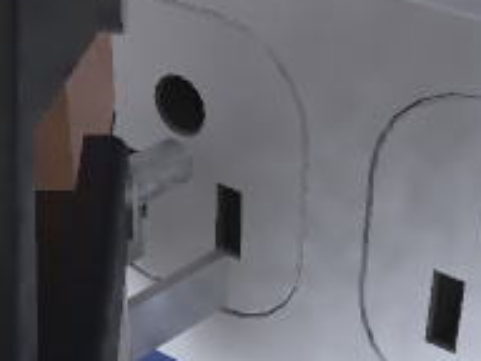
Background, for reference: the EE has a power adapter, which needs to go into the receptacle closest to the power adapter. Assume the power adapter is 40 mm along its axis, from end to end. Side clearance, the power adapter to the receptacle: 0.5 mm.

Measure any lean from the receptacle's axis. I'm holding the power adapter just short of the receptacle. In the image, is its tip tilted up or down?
Down
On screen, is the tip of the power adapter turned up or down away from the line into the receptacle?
down
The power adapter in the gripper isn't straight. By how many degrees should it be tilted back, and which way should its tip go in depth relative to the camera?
5.7°, tip away from the camera
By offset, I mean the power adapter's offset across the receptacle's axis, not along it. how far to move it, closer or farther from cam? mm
closer, 1.7 mm
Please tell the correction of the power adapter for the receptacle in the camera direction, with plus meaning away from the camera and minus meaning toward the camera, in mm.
-1.7 mm
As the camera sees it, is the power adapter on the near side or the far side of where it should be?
the far side
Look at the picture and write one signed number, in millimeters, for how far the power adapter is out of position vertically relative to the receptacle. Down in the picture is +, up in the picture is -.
+4.5 mm
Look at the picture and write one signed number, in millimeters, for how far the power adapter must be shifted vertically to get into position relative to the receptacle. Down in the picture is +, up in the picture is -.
-4.5 mm
